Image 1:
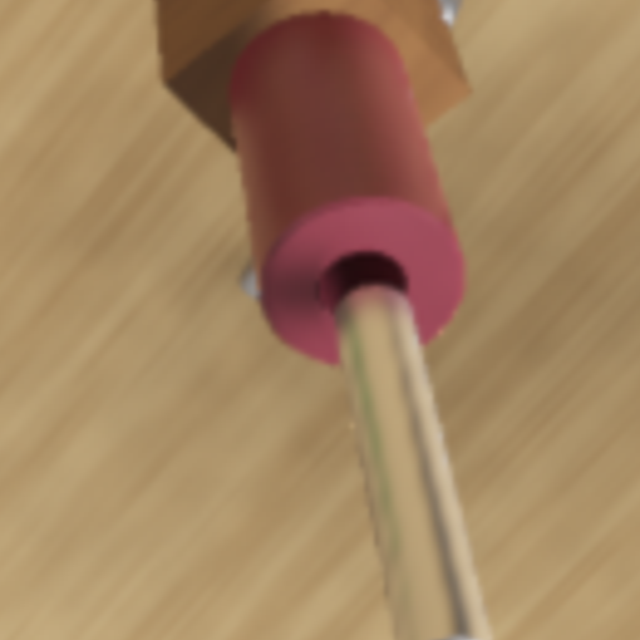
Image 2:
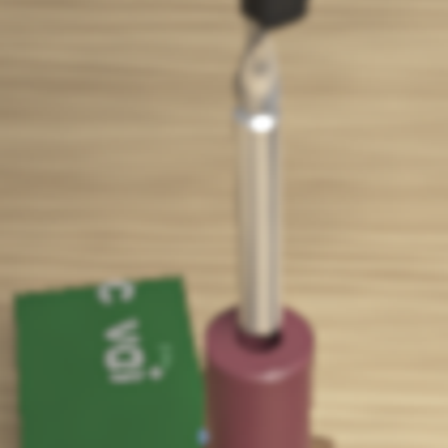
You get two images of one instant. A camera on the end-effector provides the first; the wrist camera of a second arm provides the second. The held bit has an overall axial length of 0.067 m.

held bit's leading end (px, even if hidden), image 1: (371,313)
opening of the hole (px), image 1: (362,287)
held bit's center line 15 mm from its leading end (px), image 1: (407,476)
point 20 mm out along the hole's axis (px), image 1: (411,501)
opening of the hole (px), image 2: (259,336)
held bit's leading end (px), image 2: (259,321)
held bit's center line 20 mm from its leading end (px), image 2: (257,187)
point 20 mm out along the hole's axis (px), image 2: (259,204)
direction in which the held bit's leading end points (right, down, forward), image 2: [0.02, 0.71, 0.70]
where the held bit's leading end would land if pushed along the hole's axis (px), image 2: (259,337)
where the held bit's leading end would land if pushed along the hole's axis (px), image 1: (366,288)

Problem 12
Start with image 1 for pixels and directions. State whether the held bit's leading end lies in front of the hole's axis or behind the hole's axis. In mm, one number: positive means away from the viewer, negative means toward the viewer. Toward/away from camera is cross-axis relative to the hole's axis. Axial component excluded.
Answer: 0.1
